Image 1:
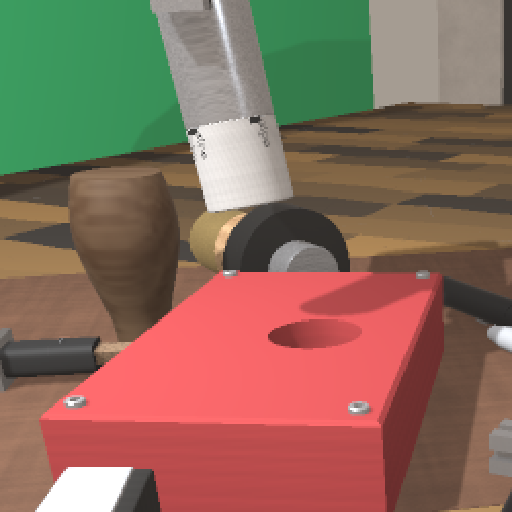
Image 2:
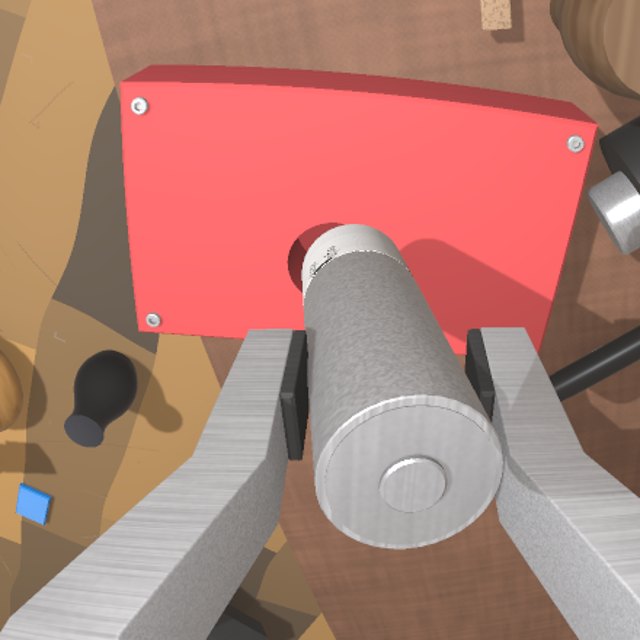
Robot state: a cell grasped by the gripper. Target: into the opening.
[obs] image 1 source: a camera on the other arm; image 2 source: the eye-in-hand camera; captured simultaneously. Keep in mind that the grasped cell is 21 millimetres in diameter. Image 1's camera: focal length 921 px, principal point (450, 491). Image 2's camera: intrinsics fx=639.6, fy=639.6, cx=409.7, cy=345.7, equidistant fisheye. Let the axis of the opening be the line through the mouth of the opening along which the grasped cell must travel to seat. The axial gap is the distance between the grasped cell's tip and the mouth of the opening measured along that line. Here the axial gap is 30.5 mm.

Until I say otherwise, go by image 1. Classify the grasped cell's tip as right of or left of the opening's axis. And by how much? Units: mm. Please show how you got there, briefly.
Leading end at (251, 205), opening at (315, 333)
Gap along the axis ≈ 30.5 mm
Pushed straight in, it lands at (265, 327)
Its miss has a component of 49.4 px left
Scale that way ≈ 3.96 px/mm
Offset = 49.4 / 3.96 = 12.5 mm
Answer: 12.5 mm left
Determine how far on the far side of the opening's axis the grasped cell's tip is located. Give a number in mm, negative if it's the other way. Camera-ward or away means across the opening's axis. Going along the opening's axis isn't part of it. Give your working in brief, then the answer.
Image 1: leading end at (251, 205), opening at (315, 333)
Image 2: leading end at (352, 272), opening at (333, 265)
Let g be the gap along the axis, d the offset away from image 1's camera, and s the offset to the right in image 1
s ≈ -12.5 mm
In image 1 it looks 31.6 mm out along the axis: 0.95 g + 0.3 d + 0.01 s = 31.6
In image 2 it looks 4.2 mm across the axis (right is positive): 0.95 d + 0.31 s = 4.2
Solving: g = 30.7 mm, d = 8.5 mm
Answer: +8.5
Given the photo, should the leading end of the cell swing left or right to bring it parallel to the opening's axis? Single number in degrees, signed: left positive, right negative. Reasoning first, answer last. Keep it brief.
Leading end at (251, 205)
30 mm back along its center line: (218, 72)
If it were straight, that would be at (235, 70)
The difference has a component of 18.0 px left
At about 4.44 px/mm, that's 18.0 / 4.44 = 4.1 mm
Its rear end leans asin(4.1 / 30) = 8° that way, so its leading end points right
Answer: +8
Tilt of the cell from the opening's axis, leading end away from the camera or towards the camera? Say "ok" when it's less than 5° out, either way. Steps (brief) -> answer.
If it were straight, the cell would be seen about 80° from end-on
It's seen about 88° from end-on
Its rear end leans 88 - 80 = 8° away from the camera, so its leading end points towards the camera
Answer: Towards
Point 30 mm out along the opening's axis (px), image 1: (304, 211)
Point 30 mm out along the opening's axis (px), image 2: (326, 328)
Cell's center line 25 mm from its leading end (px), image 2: (366, 319)
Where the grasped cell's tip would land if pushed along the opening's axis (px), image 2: (355, 215)
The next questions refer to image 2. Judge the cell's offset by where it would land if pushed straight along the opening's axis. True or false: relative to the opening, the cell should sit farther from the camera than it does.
True
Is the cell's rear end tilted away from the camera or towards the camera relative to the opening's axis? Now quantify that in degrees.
10° towards
